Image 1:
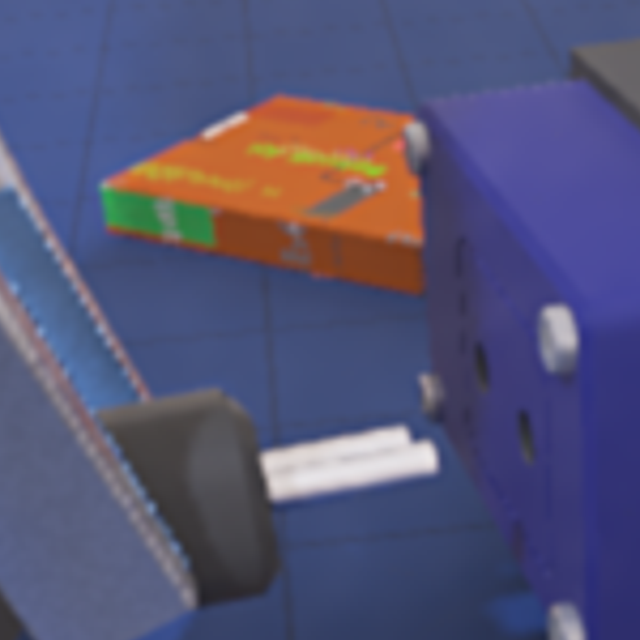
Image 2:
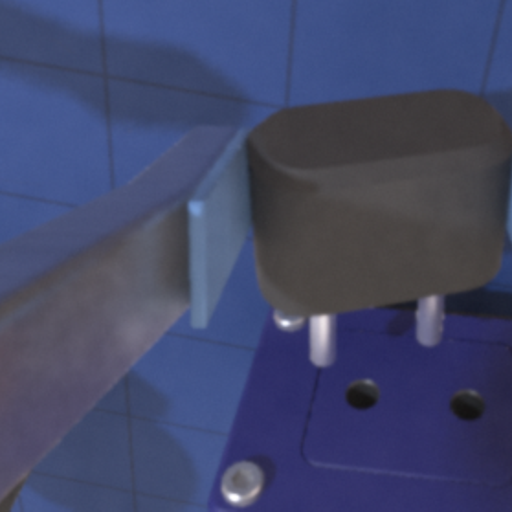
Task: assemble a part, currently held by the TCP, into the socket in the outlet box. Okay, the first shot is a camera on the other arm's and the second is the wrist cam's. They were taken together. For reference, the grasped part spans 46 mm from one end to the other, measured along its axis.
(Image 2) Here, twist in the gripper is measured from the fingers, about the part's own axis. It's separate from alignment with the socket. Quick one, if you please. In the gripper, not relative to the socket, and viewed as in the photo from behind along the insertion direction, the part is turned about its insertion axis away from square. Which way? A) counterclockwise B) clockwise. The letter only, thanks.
A
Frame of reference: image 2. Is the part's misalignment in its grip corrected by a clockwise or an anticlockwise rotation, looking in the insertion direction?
Clockwise
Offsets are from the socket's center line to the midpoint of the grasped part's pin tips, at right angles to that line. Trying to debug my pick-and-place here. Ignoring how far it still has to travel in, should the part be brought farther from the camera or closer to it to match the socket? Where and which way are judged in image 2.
Closer
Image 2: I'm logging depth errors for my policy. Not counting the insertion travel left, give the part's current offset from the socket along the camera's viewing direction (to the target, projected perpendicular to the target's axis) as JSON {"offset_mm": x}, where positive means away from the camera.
{"offset_mm": 2.0}
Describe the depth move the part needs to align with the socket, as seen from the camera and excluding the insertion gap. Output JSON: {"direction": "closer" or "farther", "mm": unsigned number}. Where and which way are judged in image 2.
{"direction": "closer", "mm": 2.0}
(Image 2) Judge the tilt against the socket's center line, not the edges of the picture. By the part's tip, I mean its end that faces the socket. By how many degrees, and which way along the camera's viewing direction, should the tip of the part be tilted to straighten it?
2° away from the camera
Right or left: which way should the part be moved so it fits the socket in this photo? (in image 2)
right
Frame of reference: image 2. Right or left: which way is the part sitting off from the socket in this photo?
left
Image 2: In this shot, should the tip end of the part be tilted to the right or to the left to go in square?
It should be tilted to the right.
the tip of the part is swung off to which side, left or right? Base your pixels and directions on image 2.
left
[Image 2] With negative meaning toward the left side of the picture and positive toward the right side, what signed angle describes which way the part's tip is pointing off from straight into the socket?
-2°
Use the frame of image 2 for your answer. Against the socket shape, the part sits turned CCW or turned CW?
CCW
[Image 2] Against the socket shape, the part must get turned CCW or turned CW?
CW
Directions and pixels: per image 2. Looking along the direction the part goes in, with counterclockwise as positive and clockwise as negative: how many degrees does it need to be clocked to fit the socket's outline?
-22°
